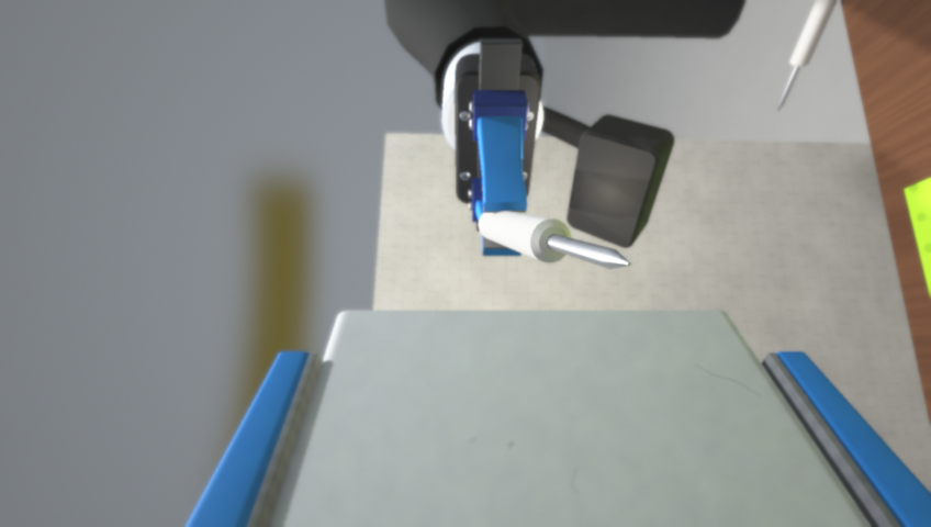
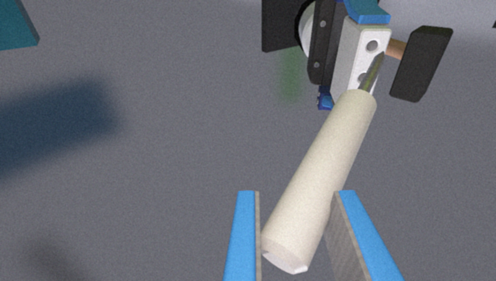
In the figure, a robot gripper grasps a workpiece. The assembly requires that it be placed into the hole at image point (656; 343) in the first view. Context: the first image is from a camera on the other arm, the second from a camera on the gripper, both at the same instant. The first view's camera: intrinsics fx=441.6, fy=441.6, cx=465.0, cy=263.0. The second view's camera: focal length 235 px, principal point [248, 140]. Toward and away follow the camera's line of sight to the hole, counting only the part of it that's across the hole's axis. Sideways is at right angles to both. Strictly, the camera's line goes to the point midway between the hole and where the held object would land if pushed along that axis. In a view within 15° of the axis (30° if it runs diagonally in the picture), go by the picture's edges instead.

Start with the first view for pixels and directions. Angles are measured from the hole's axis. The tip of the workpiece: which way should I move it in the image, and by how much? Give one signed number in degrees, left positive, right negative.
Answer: 25°

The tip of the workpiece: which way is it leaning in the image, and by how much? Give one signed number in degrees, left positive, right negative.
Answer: -25°

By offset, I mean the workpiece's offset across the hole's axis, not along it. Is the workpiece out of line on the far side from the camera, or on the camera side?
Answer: On the far side from the camera, 6.2 mm.

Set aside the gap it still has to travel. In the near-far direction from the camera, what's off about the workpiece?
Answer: It's too far from the camera.

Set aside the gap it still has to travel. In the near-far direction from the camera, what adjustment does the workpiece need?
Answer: Move it nearer the camera.

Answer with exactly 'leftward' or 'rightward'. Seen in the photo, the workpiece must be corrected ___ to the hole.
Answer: leftward

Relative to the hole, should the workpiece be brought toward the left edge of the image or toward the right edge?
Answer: It should be brought toward the left edge.

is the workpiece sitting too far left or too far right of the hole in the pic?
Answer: too far right

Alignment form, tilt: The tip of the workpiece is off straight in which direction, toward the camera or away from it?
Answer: The tip is off straight by 17° toward the camera.
